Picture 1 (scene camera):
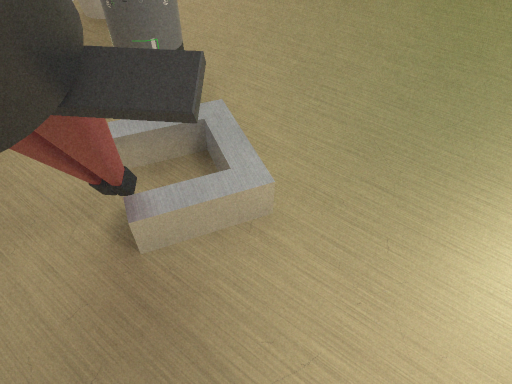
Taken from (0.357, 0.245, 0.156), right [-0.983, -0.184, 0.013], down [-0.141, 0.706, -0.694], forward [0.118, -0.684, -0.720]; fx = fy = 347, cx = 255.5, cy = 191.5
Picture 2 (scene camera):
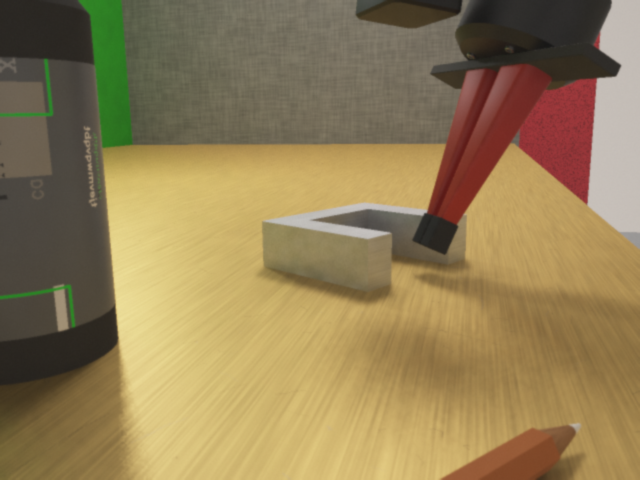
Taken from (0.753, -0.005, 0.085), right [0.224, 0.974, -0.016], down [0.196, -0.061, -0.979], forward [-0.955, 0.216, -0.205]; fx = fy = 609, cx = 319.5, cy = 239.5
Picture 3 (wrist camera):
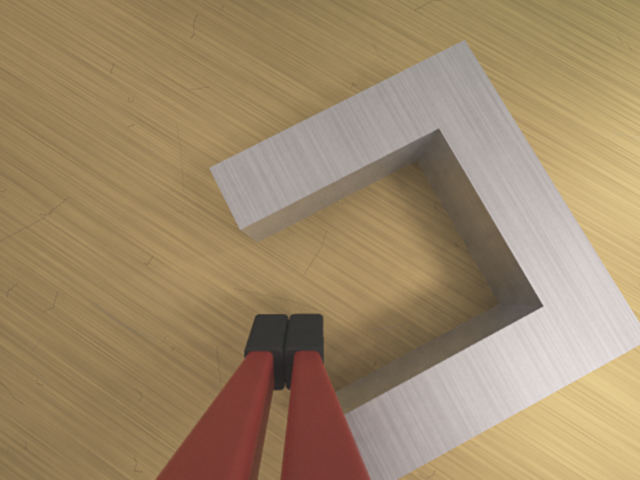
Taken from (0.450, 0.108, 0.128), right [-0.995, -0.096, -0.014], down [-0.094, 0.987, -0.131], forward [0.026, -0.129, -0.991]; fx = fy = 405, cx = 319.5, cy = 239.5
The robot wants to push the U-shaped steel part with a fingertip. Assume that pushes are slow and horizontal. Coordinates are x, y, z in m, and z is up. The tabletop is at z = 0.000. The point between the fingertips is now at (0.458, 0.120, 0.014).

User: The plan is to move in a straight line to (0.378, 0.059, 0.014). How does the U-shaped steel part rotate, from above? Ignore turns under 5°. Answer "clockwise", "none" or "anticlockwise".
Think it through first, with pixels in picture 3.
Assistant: The push goes from (289, 332) to (588, 147).
In picture 3, it goes mostly right.
The center of mass is at (433, 243).
The push's line passes through the center of mass.
Pushing right, through the center of mass, slides it with almost no turn.
Answer: none
